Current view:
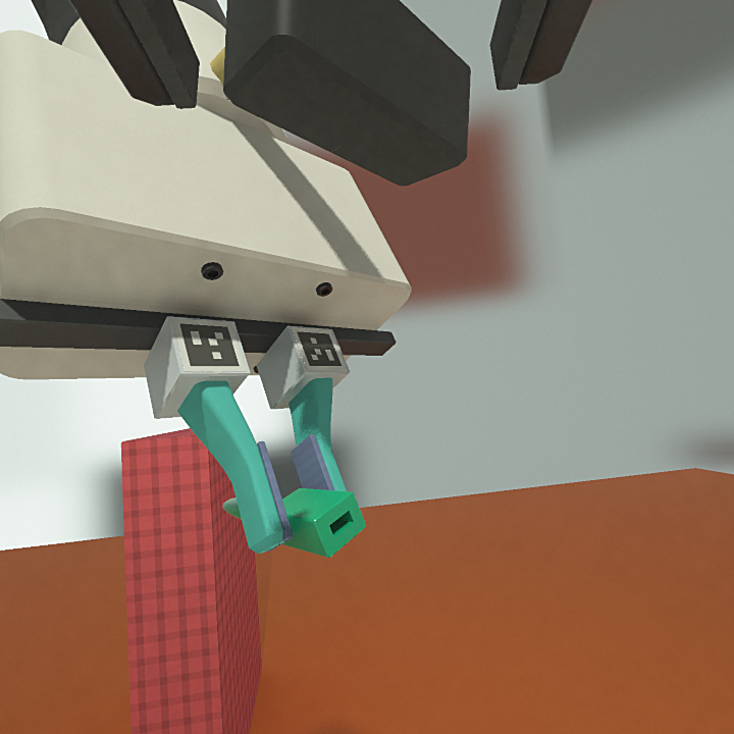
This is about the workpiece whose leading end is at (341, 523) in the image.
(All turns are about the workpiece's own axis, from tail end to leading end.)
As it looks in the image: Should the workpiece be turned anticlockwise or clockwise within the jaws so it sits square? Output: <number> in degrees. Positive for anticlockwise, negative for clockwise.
-18
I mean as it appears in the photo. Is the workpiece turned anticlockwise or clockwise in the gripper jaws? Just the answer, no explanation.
Anticlockwise
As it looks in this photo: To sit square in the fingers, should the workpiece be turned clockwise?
Yes
